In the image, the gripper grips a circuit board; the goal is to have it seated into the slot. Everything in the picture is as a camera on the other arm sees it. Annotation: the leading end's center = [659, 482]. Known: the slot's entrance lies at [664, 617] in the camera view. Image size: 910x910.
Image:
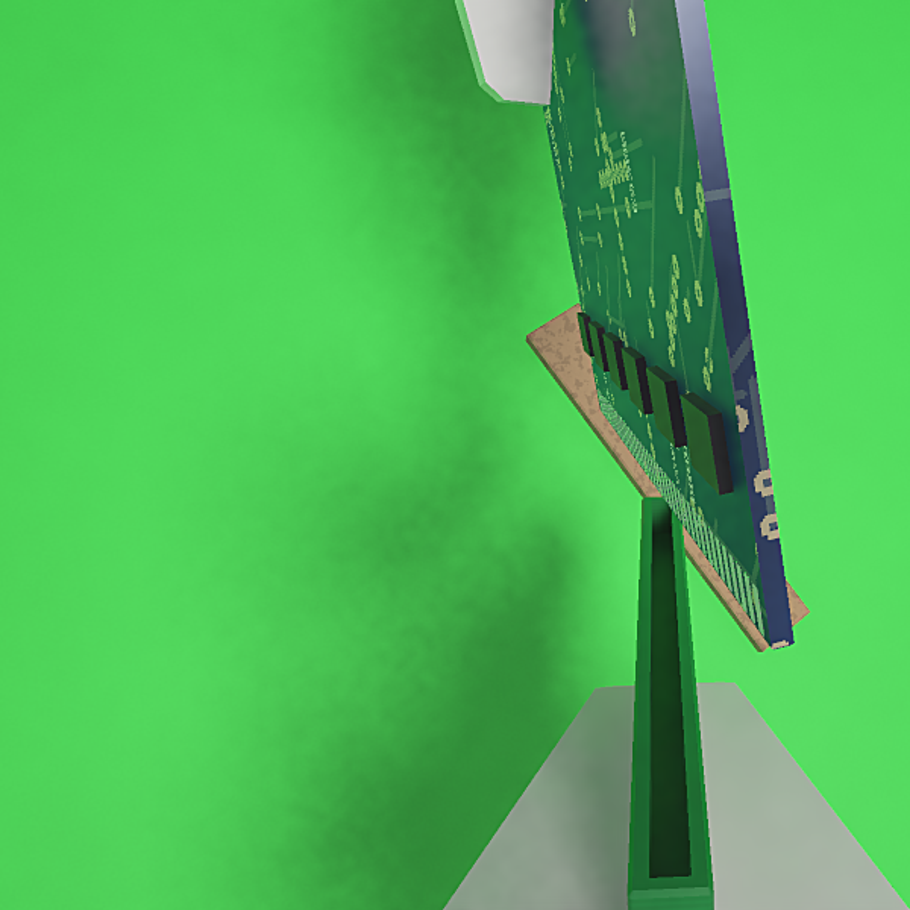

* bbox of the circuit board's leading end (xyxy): [602, 411, 785, 639]
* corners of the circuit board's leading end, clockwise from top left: [602, 414], [612, 411], [785, 633], [762, 639]
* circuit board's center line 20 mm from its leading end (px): [627, 298]
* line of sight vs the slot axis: 64°
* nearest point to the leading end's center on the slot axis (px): [660, 470]
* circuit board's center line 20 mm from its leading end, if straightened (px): [654, 296]
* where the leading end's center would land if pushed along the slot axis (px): [663, 634]
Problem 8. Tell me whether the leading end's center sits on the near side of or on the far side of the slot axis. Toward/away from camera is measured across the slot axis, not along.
near side
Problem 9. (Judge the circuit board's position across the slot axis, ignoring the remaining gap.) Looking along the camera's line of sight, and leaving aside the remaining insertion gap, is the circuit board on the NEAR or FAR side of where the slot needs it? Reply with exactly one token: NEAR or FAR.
NEAR
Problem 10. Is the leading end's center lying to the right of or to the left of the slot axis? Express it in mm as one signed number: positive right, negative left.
-0.2
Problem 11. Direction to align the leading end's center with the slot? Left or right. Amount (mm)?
0.2 mm right
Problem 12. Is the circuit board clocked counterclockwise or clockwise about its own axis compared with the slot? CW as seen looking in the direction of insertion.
counterclockwise
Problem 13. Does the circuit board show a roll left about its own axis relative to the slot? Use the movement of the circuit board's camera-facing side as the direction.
no
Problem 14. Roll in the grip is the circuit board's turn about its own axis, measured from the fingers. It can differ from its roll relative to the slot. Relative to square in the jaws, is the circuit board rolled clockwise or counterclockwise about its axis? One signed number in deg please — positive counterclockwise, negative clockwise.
-5
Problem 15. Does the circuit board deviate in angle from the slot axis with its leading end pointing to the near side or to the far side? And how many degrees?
1° to the near side
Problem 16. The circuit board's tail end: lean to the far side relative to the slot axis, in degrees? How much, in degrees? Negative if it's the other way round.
1
